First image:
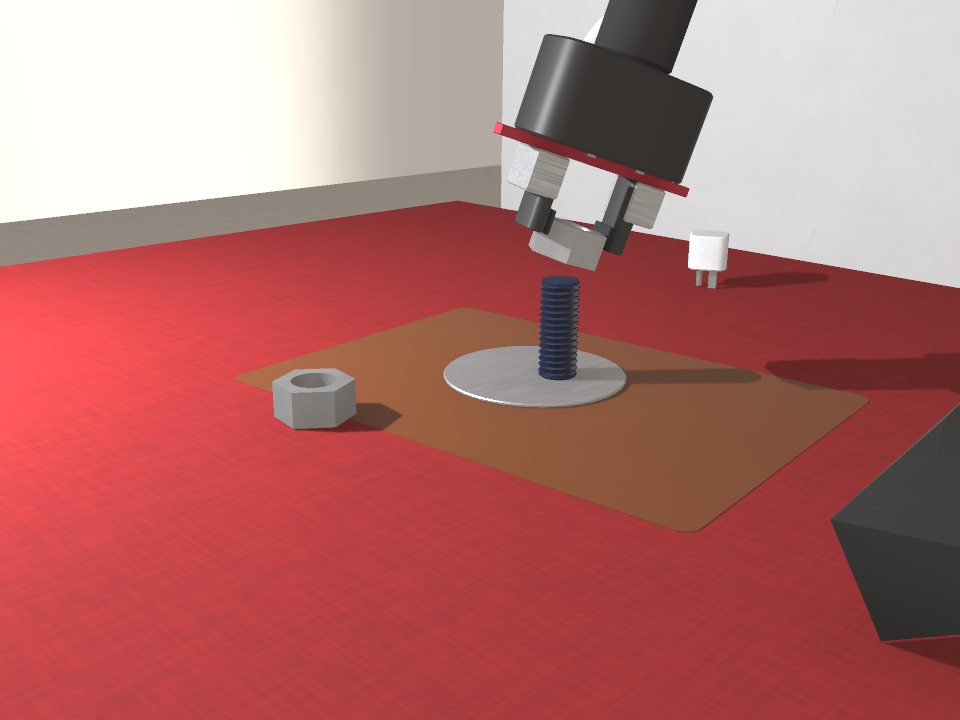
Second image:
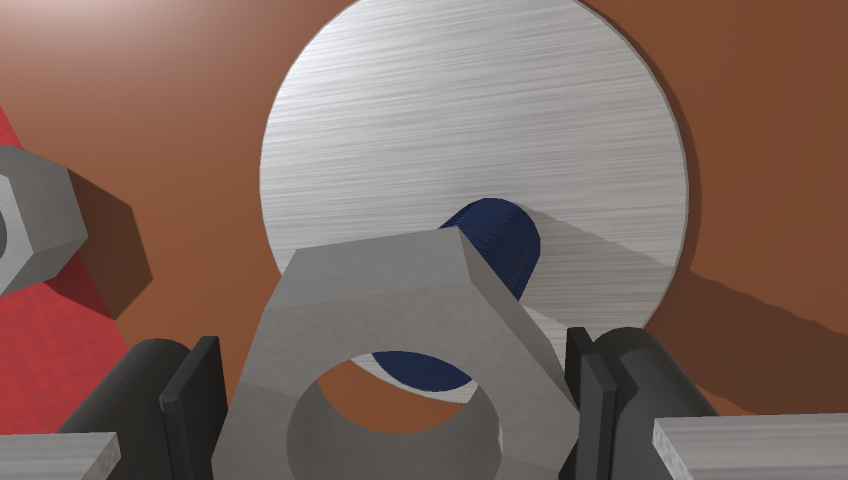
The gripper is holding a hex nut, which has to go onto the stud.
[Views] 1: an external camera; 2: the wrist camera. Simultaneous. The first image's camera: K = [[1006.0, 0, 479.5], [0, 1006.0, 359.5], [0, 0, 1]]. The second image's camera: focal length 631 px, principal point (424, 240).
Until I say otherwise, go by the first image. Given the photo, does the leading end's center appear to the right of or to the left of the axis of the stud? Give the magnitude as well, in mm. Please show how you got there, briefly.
Leading end at (561, 258), stud at (560, 279)
Gap along the axis ≈ 12.9 mm
Pushed straight on, it lands at (560, 279)
Its miss has a component of 0.2 px to the left
Scale that way ≈ 1.7 px/mm
Offset = 0.2 / 1.7 = 0.1 mm
Answer: Left, 0.1 mm
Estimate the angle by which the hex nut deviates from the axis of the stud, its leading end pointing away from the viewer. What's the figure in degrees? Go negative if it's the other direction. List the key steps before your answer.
If it were straight, the hex nut would be seen about 78° from end-on
It's seen about 84° from end-on
Its back end leans 84 - 78 = 6° away from the viewer, so its leading end points toward the viewer
Answer: -6
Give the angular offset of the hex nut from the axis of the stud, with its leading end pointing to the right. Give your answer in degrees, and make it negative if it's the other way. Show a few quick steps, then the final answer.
Leading end at (561, 258)
20 mm back along its center line: (572, 225)
If it were straight, that would be at (562, 224)
The difference has a component of 10.4 px to the right
At about 1.73 px/mm, that's 10.4 / 1.73 = 6.0 mm
Its back end leans asin(6.0 / 20) = 17° that way, so its leading end points to the left
Answer: -17
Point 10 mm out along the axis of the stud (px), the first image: (561, 263)
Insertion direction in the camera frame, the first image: [-0.01, 0.95, 0.31]
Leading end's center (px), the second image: (398, 360)
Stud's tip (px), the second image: (424, 329)
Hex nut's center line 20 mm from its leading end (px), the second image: (395, 445)
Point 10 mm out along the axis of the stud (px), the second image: (405, 354)
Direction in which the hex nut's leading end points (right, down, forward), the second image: [-0.02, -0.31, 0.95]
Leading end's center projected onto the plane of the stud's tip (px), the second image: (424, 328)
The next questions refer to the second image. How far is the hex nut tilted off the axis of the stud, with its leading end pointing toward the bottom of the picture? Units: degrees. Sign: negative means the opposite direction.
-3
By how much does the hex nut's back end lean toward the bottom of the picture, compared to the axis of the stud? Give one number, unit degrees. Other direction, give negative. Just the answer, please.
3
